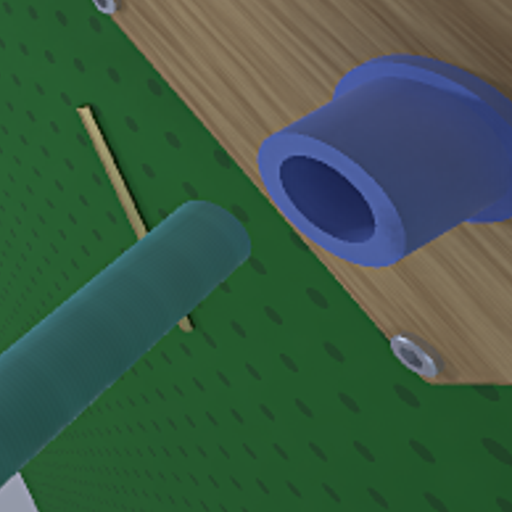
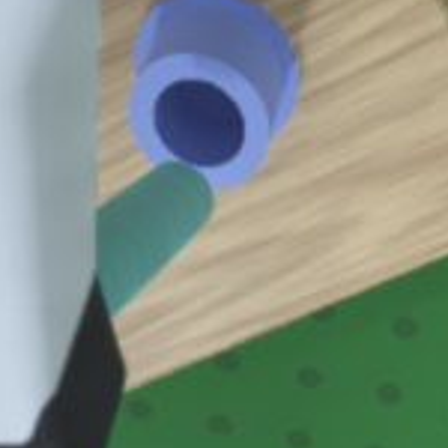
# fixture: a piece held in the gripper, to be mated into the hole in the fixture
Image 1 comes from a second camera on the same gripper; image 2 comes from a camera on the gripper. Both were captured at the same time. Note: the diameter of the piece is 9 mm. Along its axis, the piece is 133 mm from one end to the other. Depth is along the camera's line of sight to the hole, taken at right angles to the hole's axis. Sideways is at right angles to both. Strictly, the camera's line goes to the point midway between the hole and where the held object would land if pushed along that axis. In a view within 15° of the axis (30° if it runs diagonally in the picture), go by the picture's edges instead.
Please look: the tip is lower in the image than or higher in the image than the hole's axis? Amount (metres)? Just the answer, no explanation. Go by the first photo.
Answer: 0.0030 m higher
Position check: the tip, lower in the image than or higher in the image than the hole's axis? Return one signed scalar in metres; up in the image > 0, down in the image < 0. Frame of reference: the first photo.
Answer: 0.0030
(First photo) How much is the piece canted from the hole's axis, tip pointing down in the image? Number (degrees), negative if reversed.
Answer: -8
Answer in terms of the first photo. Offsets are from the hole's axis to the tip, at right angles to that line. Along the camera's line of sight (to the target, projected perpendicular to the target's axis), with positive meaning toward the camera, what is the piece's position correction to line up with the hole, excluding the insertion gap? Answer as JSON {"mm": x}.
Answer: {"mm": 2.7}
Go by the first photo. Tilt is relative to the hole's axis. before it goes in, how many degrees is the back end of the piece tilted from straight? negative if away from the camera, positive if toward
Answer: +16°
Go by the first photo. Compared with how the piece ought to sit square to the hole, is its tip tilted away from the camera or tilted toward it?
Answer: Away from the camera
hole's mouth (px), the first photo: x=324, y=198
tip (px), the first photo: x=213, y=231
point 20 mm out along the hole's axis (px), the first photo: x=186, y=279
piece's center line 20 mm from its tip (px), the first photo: x=110, y=321
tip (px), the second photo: x=178, y=198
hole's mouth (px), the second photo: x=199, y=124
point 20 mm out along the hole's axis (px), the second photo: x=172, y=201
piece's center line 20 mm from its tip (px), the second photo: x=137, y=233
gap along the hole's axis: 0.0123 m
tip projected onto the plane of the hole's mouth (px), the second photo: x=194, y=152
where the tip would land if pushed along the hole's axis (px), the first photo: x=293, y=184
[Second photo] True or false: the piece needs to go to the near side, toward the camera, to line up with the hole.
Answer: True
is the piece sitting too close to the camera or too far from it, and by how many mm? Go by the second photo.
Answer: too far from the camera, 4.0 mm
